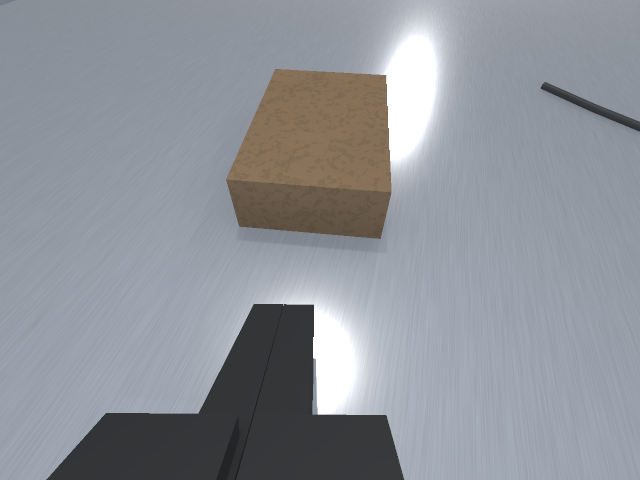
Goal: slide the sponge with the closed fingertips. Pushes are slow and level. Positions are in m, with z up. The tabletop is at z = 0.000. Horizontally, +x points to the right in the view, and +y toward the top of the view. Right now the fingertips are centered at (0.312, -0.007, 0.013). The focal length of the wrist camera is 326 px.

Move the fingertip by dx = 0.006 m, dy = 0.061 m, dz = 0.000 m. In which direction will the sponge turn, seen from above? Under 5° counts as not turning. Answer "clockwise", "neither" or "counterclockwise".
neither

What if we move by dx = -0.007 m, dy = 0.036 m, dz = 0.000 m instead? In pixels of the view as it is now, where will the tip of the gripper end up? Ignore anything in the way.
(272, 243)

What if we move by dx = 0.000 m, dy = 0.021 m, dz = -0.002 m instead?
(290, 283)

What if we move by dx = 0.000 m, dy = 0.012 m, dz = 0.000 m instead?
(287, 303)

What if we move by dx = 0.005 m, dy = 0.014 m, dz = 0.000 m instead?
(303, 297)

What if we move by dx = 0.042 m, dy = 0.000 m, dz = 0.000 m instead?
(425, 340)

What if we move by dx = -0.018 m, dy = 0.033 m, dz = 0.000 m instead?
(241, 250)

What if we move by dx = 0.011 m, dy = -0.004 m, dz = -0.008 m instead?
(321, 362)
